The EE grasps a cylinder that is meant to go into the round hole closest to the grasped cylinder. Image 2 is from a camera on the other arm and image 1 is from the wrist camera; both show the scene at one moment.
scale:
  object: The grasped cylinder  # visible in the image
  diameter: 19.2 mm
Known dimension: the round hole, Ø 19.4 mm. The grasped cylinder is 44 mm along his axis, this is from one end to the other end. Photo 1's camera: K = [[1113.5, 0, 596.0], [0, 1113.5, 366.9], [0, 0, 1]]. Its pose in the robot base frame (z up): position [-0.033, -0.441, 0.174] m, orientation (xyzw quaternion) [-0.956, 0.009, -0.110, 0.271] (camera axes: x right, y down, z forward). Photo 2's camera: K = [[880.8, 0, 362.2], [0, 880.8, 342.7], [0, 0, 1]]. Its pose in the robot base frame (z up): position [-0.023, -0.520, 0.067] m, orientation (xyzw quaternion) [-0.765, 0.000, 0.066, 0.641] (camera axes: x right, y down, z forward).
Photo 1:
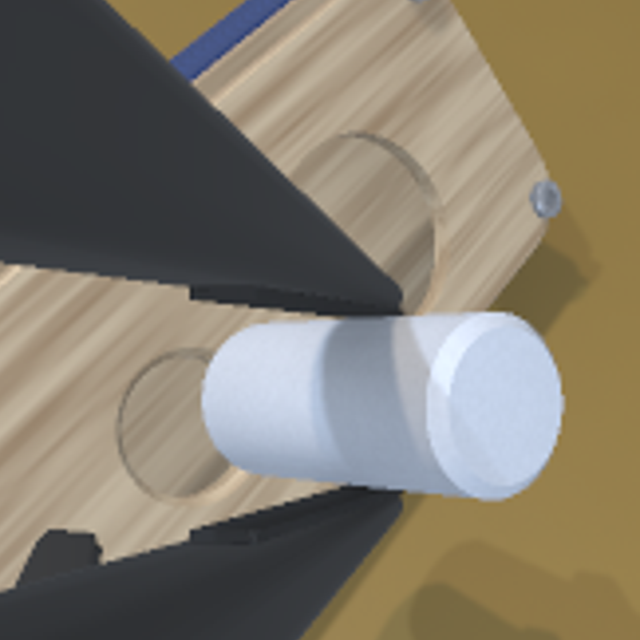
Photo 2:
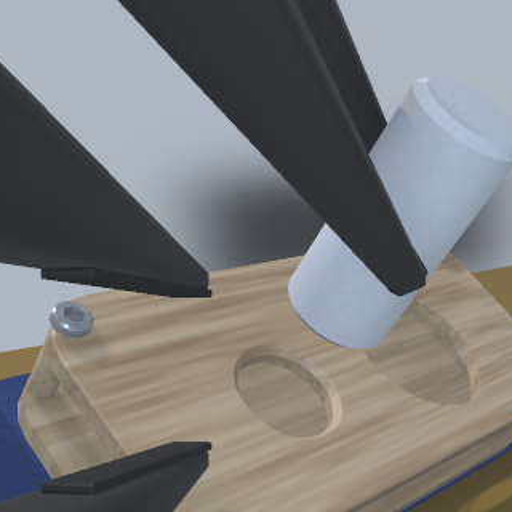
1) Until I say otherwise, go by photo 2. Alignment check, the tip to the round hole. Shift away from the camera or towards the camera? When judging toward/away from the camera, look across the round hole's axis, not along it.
towards
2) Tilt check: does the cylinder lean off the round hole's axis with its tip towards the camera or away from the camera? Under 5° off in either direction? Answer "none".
none
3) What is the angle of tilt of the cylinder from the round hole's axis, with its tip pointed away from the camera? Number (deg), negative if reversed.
-0.1
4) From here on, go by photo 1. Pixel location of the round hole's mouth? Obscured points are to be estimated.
[194, 427]
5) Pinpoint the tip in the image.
[265, 399]
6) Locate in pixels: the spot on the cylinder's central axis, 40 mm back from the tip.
[483, 405]
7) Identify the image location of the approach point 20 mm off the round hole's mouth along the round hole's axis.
[278, 432]
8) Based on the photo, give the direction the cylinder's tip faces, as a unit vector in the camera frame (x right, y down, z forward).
[-0.76, 0.00, 0.65]
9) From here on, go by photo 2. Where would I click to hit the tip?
[333, 313]
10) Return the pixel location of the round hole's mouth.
[289, 390]
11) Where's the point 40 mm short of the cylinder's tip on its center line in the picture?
[460, 130]
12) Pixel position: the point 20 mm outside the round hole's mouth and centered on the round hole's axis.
[341, 315]
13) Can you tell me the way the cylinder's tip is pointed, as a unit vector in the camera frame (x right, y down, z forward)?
[-0.49, 0.66, 0.56]
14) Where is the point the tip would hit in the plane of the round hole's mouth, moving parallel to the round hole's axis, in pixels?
[291, 375]
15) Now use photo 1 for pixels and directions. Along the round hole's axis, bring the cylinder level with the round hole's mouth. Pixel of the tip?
[196, 396]
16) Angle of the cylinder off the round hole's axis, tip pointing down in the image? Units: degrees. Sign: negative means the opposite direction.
0.1
